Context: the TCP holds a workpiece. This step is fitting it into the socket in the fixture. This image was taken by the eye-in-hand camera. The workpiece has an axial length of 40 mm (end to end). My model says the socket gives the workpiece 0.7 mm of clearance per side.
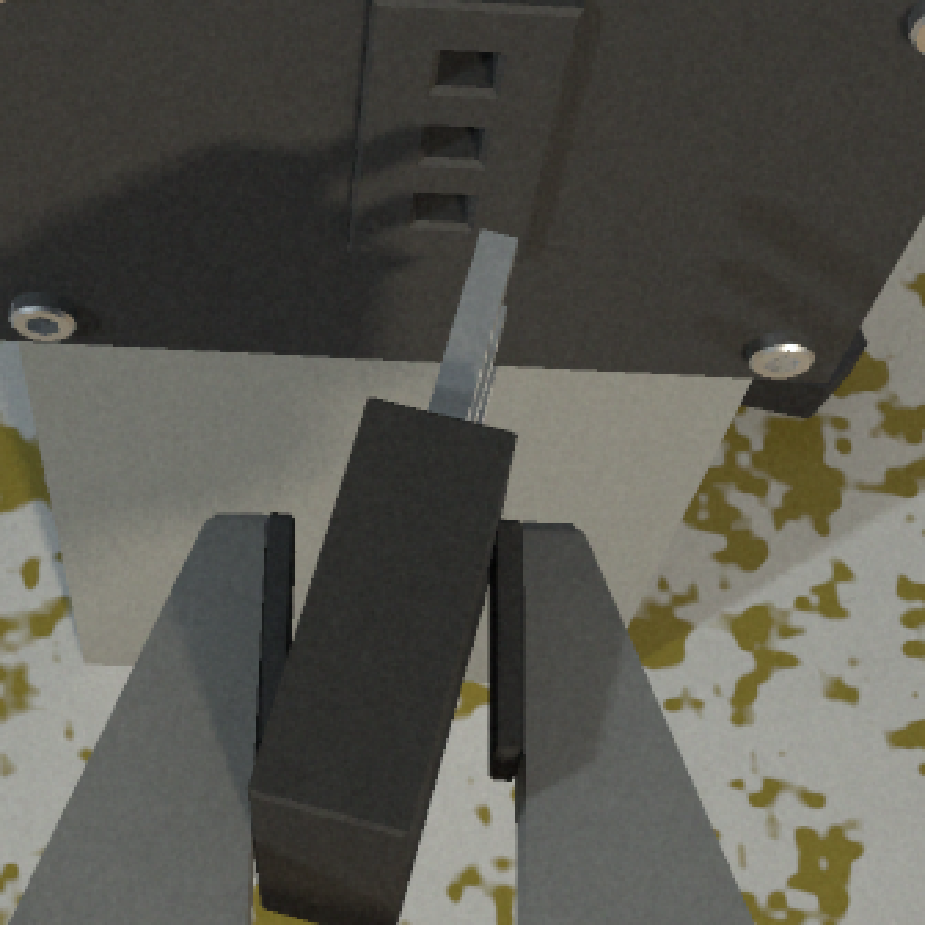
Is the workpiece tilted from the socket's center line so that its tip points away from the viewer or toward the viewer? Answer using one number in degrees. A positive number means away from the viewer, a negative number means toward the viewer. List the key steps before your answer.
If it were straight, the workpiece would be seen about 59° from end-on
It's seen about 58° from end-on
Its rear end leans 59 - 58 = 1° toward the viewer, so its tip points away from the viewer
=> 1
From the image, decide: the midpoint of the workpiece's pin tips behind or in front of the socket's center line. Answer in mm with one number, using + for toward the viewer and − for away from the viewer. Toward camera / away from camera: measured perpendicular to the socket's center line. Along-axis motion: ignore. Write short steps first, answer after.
Tip at (488, 311), socket at (454, 147)
Gap along the axis ≈ 12.7 mm
Pushed straight in, it lands at (488, 153)
Its miss has a component of 6.2 px away from the viewer
Scale that way ≈ 8.59 px/mm
Offset = 6.2 / 8.59 = 0.7 mm
=> -0.7
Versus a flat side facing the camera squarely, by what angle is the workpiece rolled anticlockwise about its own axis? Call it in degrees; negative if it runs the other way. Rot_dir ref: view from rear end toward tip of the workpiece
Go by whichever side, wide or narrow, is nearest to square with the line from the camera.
4
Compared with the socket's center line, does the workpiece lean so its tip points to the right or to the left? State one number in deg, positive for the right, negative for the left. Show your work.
Tip at (488, 311)
30 mm back along its center line: (371, 717)
If it were straight, that would be at (487, 736)
The difference has a component of 115.8 px to the left
At about 16.33 px/mm, that's 115.8 / 16.33 = 7.1 mm
Its rear end leans asin(7.1 / 30) = 14° that way, so its tip points to the right
=> 14
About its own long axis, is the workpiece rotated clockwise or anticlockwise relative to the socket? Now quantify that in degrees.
2 deg anticlockwise
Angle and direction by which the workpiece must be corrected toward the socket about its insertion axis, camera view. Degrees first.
2° clockwise
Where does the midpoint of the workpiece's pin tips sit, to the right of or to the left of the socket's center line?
right
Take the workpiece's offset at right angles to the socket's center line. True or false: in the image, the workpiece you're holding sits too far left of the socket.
False
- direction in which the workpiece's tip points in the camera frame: [0.26, -0.89, 0.38]
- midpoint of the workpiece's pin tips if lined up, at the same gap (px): (452, 305)
